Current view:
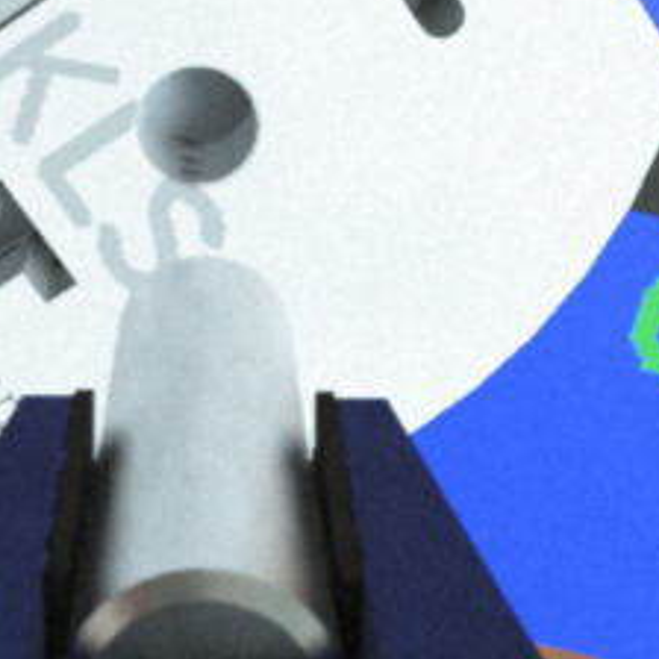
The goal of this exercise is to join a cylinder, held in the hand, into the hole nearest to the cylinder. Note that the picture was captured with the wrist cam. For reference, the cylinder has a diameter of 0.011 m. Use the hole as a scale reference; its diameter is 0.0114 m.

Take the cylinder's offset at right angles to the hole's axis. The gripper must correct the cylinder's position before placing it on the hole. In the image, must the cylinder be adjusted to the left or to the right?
To the left

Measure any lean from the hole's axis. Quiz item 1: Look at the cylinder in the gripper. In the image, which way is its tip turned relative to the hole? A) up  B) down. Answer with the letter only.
B

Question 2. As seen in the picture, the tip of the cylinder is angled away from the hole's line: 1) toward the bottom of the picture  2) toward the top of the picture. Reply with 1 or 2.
1

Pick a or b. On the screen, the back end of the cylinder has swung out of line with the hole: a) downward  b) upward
b

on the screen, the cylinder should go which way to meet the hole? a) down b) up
a

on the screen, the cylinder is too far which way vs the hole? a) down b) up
b

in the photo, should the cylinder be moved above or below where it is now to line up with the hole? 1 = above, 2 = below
2
